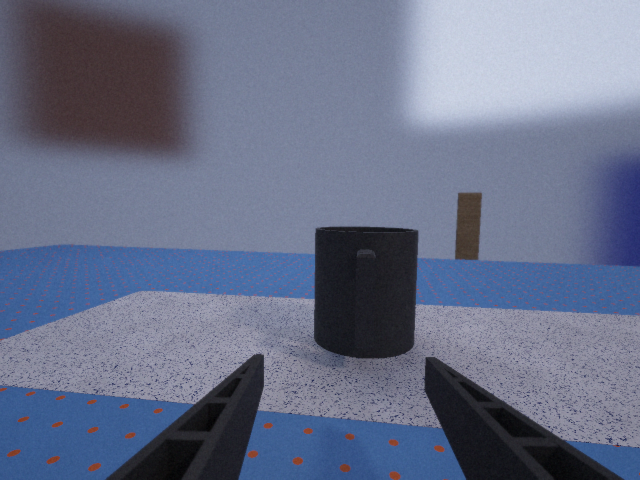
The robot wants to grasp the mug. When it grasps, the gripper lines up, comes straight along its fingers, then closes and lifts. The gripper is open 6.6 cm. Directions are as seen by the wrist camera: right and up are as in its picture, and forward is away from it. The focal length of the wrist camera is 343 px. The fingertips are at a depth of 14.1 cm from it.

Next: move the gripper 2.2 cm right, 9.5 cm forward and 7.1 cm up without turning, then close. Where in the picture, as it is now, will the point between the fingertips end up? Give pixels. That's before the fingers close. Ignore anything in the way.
(367, 215)

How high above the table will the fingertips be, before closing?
10.3 cm

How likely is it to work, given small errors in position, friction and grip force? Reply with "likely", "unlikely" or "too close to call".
unlikely
